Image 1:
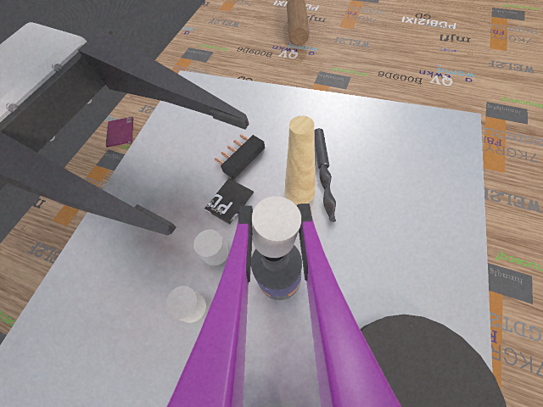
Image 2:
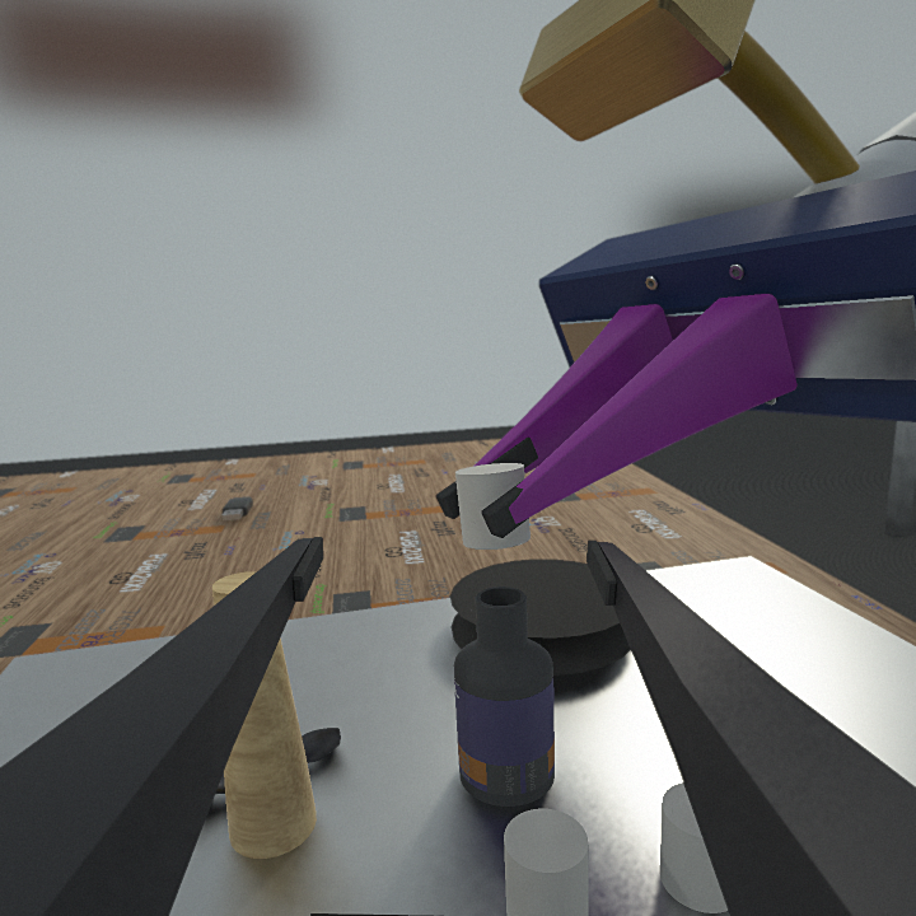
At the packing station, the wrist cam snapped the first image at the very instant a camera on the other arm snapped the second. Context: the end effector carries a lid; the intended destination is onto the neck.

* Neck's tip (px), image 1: (273, 249)
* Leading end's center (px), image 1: (273, 237)
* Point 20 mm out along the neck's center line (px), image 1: (270, 235)
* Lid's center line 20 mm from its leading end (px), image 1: (276, 218)
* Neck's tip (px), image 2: (500, 596)
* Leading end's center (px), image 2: (496, 540)
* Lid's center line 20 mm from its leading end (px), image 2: (489, 471)
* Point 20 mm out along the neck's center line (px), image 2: (498, 531)
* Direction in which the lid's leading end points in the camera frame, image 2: [0.11, 0.98, 0.14]
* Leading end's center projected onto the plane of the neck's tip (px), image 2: (498, 595)
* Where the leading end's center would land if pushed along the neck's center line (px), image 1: (275, 249)
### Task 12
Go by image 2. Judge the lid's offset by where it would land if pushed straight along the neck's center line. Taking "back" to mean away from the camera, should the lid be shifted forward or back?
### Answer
forward
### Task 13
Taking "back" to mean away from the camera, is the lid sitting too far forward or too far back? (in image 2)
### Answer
too far back
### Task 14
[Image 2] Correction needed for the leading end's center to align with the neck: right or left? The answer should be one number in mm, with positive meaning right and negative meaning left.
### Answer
+0.6
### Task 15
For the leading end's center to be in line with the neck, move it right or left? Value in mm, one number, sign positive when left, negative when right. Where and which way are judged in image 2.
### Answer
-0.6
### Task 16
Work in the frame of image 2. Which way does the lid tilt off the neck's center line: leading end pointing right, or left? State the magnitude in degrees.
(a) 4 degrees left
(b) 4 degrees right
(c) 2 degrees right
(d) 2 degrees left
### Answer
b
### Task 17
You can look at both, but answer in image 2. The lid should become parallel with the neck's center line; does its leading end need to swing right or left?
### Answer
Left
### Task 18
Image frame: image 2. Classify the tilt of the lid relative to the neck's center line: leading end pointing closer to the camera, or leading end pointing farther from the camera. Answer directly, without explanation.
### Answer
Closer
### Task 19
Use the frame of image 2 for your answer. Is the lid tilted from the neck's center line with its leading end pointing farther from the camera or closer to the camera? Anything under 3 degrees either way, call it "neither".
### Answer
Closer
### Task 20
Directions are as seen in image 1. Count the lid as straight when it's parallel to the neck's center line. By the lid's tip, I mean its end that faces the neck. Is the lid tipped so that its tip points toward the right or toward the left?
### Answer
Its tip points toward the left.
